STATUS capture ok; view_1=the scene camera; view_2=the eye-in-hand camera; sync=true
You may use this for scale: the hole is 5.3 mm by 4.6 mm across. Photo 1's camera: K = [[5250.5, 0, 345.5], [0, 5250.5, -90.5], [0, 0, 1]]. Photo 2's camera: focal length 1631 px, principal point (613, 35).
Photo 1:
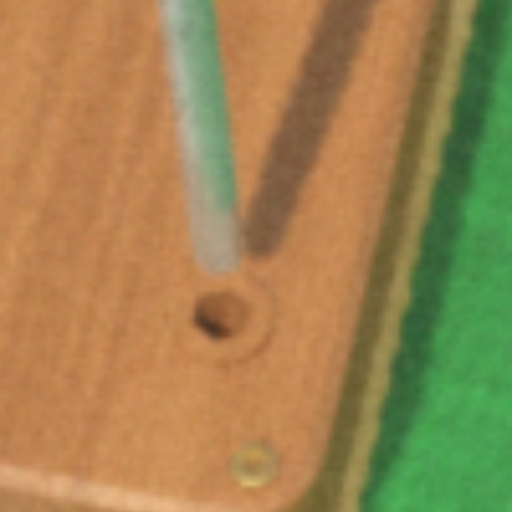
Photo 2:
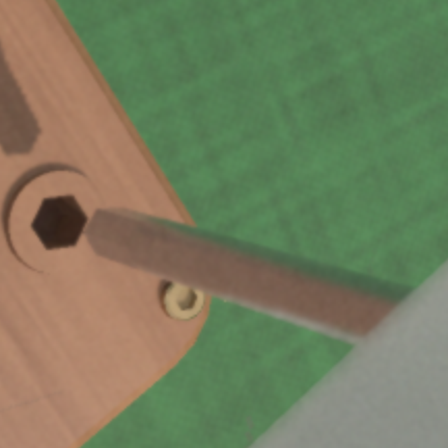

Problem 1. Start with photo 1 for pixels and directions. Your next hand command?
Swing the held part's back end 4.2° right, pivoting on its tip. Twist it 3.9° counterclockwise, as seen from its back end. Then push it straight in.
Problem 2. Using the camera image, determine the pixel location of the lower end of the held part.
(220, 255)
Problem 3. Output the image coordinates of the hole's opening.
(220, 314)
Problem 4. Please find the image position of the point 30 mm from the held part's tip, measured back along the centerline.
(193, 61)
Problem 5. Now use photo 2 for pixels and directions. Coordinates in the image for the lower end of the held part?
(108, 230)
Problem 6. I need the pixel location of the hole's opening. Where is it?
(59, 222)
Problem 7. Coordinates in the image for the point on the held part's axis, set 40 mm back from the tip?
(342, 303)
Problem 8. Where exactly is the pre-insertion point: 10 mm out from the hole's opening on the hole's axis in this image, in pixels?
(109, 230)
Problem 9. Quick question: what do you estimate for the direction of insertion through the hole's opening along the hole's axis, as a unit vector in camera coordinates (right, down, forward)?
[-0.67, 0.01, 0.74]
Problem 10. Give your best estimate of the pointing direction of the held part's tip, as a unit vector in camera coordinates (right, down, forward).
[-0.62, -0.02, 0.78]
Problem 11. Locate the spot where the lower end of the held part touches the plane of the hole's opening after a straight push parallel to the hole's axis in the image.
(58, 222)
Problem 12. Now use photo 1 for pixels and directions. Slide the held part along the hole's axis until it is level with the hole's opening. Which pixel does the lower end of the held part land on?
(220, 313)
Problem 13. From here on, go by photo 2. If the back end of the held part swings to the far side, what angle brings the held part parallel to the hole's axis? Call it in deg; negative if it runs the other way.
3.1
